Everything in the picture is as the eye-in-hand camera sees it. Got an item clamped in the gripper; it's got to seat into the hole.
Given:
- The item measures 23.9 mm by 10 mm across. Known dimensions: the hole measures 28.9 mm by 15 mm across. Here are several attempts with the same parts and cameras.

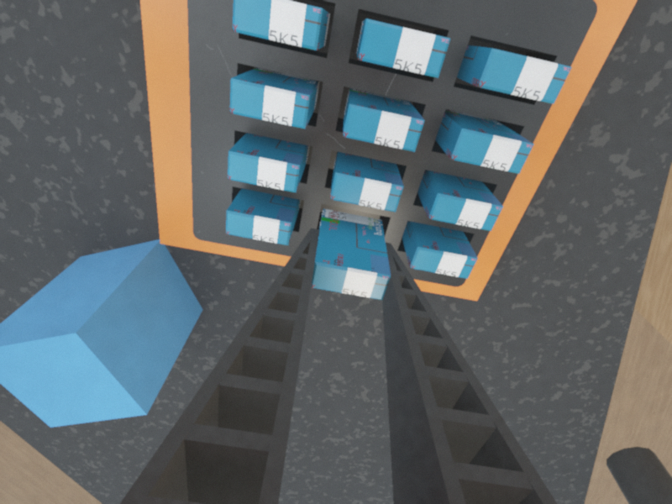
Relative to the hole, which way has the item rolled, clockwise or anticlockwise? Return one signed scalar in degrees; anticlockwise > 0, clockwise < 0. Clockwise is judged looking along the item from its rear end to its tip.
0
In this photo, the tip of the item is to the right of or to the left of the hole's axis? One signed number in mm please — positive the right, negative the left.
-1.0
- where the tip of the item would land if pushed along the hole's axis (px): (350, 221)
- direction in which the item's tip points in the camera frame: [0.04, -0.53, 0.85]

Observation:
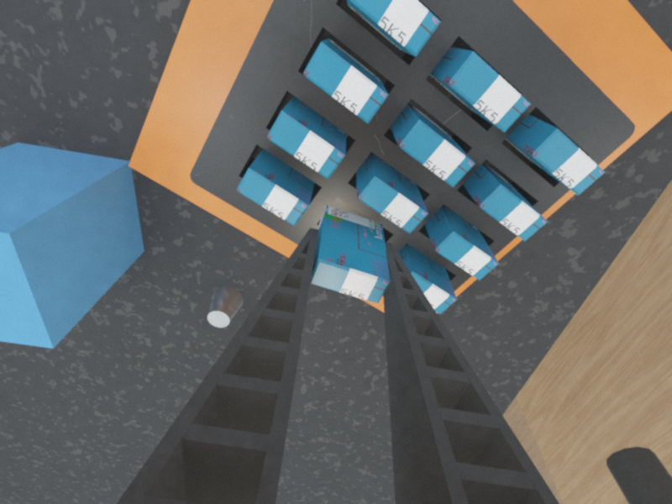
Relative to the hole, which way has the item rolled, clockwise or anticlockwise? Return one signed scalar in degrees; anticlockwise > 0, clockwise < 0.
+15
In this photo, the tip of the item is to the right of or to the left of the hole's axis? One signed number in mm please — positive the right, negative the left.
-2.2
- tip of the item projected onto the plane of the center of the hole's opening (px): (349, 222)
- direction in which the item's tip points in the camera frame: [0.04, -0.53, 0.85]

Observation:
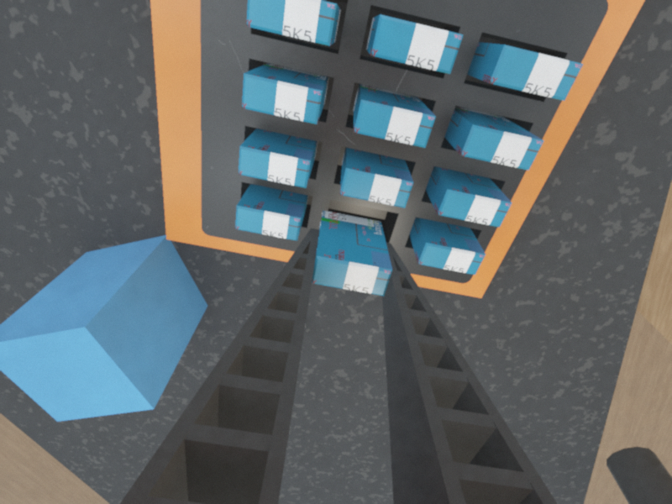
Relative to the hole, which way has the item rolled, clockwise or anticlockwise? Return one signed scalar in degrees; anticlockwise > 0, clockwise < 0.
0
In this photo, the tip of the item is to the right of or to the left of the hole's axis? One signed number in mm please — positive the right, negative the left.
-4.6
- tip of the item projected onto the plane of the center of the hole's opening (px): (349, 221)
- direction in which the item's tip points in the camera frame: [0.02, -0.46, 0.89]

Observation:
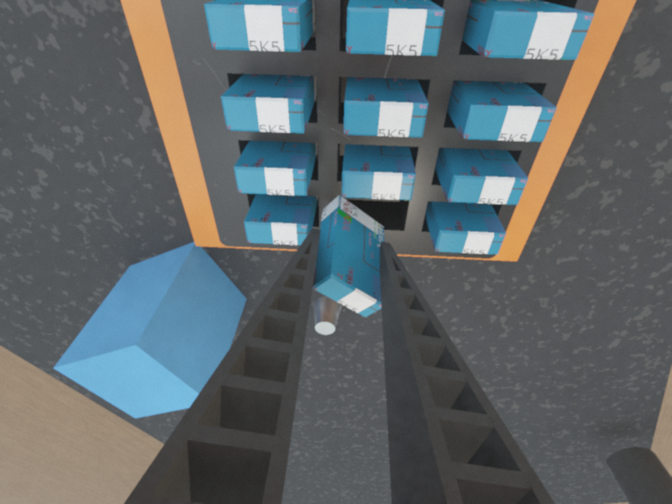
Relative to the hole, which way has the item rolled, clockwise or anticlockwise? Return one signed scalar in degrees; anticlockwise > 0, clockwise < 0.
-40
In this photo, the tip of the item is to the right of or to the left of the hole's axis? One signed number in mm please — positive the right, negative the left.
-7.1
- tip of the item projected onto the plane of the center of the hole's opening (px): (354, 213)
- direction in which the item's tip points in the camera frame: [0.07, -0.73, 0.67]

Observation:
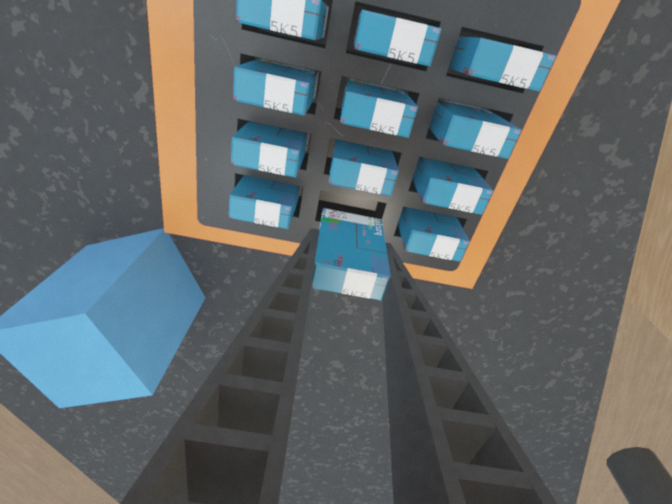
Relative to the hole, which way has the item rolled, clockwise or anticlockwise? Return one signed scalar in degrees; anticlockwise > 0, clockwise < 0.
0
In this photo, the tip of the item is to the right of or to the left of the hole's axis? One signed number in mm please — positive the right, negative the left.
0.0
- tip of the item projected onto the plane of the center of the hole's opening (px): (350, 212)
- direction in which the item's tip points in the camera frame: [0.04, -0.53, 0.85]

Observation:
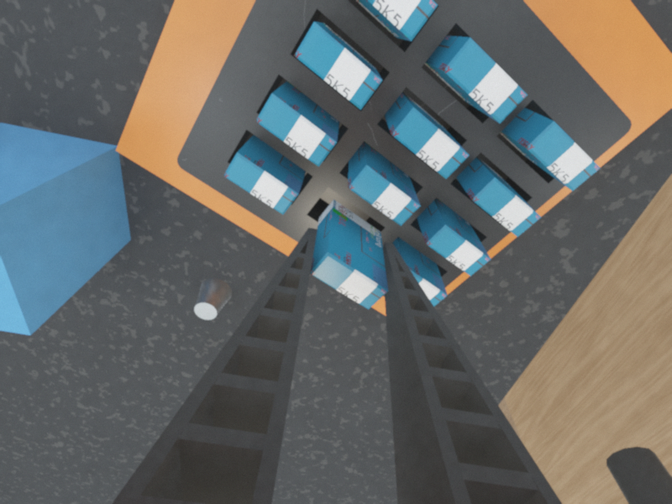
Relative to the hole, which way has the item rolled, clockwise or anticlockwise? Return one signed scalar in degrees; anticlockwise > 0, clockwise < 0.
0
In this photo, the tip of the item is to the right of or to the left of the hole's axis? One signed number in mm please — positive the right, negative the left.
+1.7
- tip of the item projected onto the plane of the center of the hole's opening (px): (350, 223)
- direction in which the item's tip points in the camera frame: [0.04, -0.54, 0.84]

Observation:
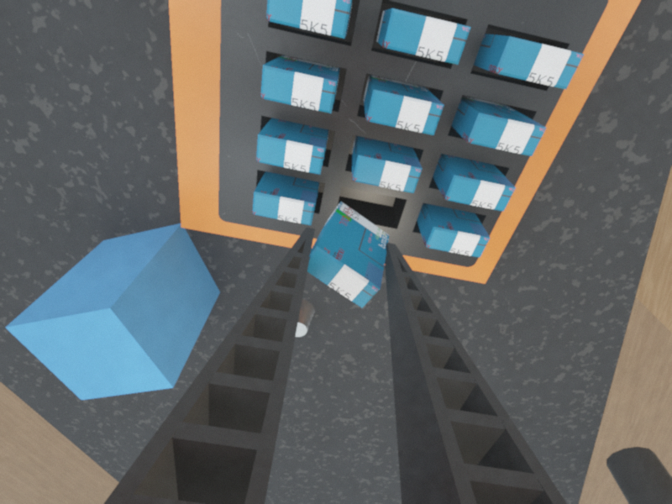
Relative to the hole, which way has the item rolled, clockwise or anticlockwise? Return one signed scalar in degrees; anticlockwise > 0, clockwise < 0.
-21
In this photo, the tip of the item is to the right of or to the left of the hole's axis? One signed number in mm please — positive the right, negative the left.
-5.4
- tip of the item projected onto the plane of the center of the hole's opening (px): (358, 211)
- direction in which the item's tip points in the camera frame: [0.20, -0.47, 0.86]

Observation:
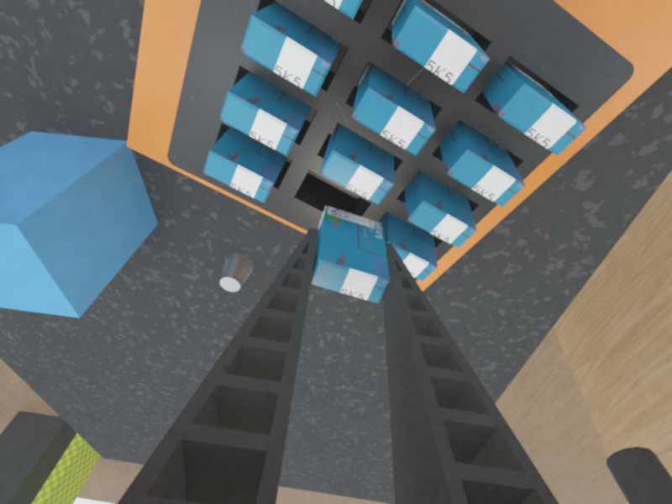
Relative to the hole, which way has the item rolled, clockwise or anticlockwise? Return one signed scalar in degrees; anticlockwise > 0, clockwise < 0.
+10
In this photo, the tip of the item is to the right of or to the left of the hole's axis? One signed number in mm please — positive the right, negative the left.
+8.9
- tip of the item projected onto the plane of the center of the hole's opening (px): (351, 214)
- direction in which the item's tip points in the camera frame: [0.04, -0.53, 0.85]
